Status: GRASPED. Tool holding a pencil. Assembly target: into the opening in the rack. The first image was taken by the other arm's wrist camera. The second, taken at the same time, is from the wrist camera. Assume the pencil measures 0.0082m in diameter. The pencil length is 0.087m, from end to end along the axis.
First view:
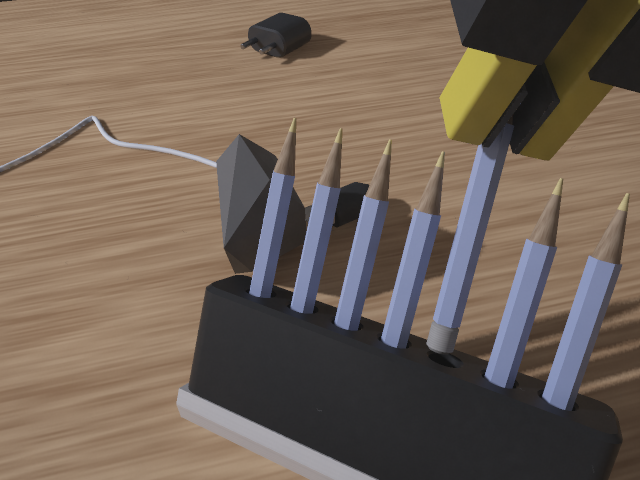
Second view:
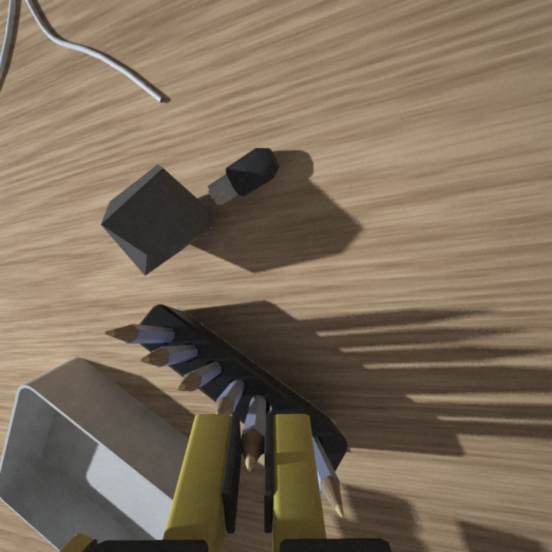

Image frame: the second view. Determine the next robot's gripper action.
Swing the pencil's tail end 2.8° toward the bottom of the picture, pivoting on its leading end. Shift the pencil 1.5 mm to the right and 2.1 mm toward the bottom of the picture. Then push it straight in.
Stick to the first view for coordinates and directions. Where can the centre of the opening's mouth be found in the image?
x=444, y=358
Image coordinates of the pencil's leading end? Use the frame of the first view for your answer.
x=439, y=350
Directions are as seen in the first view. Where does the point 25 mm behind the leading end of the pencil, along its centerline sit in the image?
x=459, y=271
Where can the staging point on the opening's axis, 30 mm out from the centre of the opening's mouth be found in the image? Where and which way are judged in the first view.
x=471, y=264
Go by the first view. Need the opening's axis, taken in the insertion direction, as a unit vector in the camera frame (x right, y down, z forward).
[-0.21, 0.95, 0.21]
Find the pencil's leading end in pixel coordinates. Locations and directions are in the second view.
x=258, y=403
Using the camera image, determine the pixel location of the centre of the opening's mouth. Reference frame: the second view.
x=261, y=406
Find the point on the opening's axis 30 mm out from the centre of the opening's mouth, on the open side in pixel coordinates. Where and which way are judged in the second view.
x=259, y=423
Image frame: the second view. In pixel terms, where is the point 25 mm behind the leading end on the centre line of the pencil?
x=256, y=413
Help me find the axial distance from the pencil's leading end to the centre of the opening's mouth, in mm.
1.7
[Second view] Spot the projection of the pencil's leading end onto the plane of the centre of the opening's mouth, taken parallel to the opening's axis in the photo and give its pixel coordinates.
x=258, y=402
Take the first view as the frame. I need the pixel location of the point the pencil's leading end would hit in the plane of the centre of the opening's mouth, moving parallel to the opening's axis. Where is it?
x=437, y=355
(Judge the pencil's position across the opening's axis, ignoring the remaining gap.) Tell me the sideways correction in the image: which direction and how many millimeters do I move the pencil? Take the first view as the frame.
Right, 2.3 mm
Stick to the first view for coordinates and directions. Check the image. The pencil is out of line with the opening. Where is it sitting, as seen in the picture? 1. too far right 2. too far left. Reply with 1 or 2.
2
